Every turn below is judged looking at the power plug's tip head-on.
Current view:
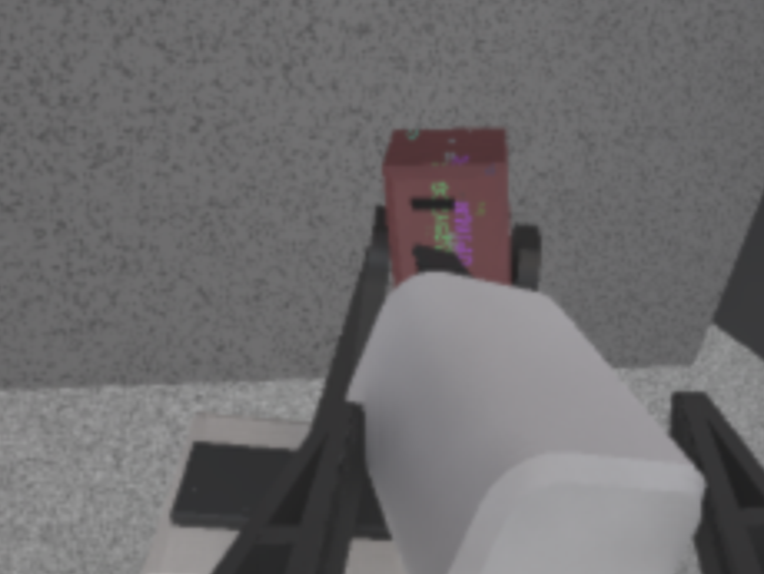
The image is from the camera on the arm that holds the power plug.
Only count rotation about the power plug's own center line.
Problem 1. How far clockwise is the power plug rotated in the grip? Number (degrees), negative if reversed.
-26

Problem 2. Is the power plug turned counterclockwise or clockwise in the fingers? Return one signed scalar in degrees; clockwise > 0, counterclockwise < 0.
-26
